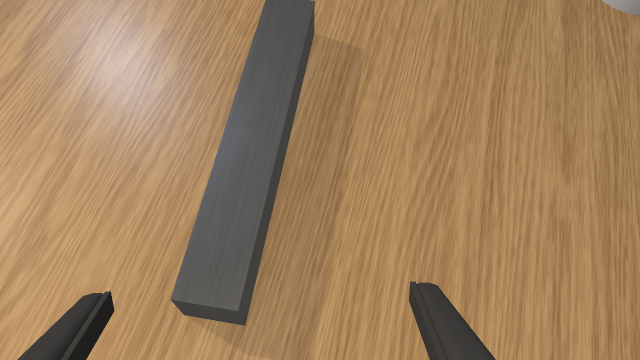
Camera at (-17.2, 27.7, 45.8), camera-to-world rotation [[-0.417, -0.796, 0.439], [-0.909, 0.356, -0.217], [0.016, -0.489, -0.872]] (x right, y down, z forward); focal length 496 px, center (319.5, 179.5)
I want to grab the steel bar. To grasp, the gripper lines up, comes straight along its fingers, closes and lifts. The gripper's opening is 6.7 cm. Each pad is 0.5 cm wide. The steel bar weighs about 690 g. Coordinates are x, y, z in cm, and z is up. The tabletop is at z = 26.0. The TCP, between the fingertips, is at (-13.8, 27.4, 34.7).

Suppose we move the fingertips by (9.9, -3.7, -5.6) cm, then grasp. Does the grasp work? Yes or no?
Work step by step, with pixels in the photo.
Open fingertips: (191, 91) and (347, 88)
Their height above the table: 3.1 cm
Way in: clear.
Between the pads: nothing. They close 0.9 cm to the side of it.
Answer: No

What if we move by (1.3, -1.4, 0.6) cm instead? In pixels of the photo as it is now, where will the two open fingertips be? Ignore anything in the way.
(153, 217) and (439, 209)

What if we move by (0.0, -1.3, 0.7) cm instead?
(160, 268) and (464, 258)

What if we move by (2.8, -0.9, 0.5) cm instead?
(116, 175) and (388, 168)

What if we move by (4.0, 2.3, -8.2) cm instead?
(103, 290) and (273, 285)

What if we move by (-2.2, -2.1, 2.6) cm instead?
(213, 328) and (602, 314)
